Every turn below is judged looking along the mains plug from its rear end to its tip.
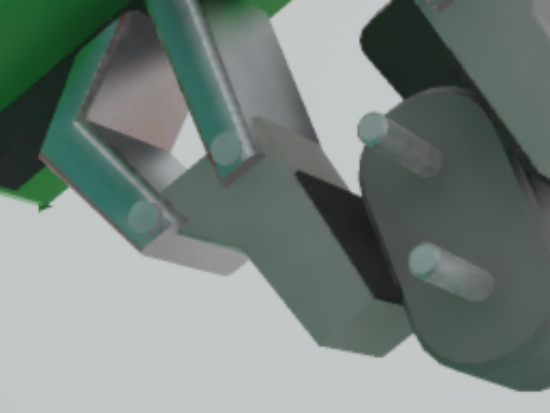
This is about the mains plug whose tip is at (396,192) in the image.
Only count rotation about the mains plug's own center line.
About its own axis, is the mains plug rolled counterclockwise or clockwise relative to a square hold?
counterclockwise
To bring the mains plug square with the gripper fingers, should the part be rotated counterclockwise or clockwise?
clockwise
